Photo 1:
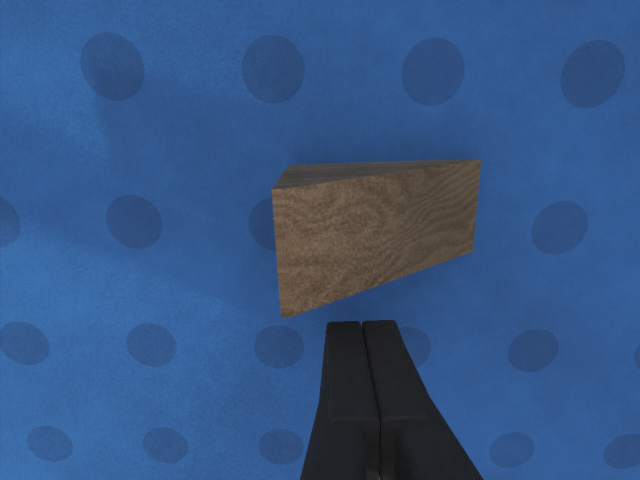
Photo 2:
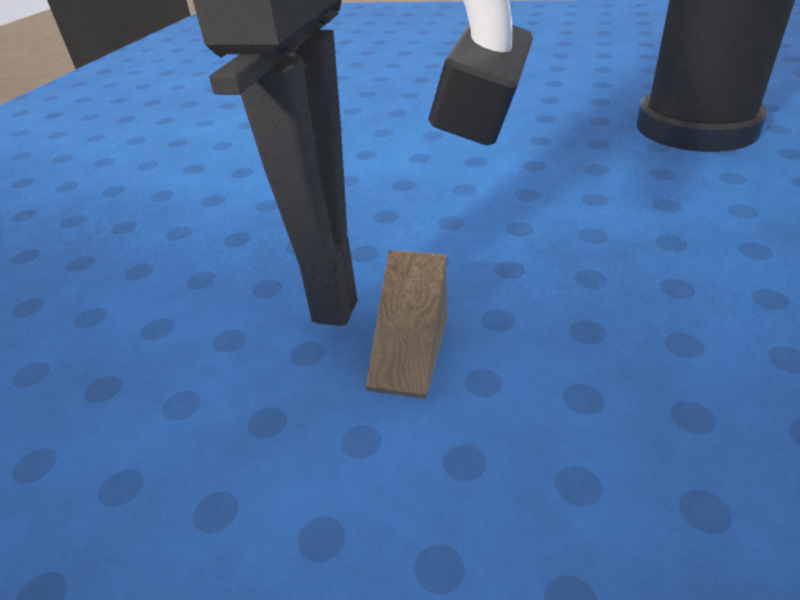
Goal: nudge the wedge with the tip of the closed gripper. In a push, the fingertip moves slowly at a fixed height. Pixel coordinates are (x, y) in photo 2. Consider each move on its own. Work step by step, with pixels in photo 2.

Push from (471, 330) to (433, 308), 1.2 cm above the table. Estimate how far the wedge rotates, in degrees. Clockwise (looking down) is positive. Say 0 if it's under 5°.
Center of mass: (411, 320)
Looking along the push, its line passes 1.6 cm right of the center of mass.
Pushing on the right turns it counterclockwise.
Answer: -15

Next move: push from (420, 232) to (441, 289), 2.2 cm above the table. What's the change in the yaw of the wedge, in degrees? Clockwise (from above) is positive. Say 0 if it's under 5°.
Center of mass: (411, 320)
Looking along the push, its line passes 1.7 cm left of the center of mass.
Pushing on the left turns it clockwise.
Answer: 14

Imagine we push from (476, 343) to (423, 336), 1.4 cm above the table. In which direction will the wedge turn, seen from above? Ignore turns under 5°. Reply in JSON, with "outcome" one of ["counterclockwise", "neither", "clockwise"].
Center of mass: (411, 320)
Looking along the push, its line passes 1.0 cm left of the center of mass.
Pushing on the left turns it clockwise.
Answer: {"outcome": "clockwise"}

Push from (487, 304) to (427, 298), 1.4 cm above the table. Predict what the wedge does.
Center of mass: (411, 320)
Looking along the push, its line passes 1.8 cm right of the center of mass.
Pushing on the right turns it counterclockwise.
Answer: It slides, and turns counterclockwise by about 25° (seen from above).

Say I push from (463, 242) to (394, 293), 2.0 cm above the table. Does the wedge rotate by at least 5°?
Center of mass: (411, 320)
Looking along the push, its line passes 1.5 cm right of the center of mass.
Pushing on the right turns it counterclockwise.
Answer: Yes.
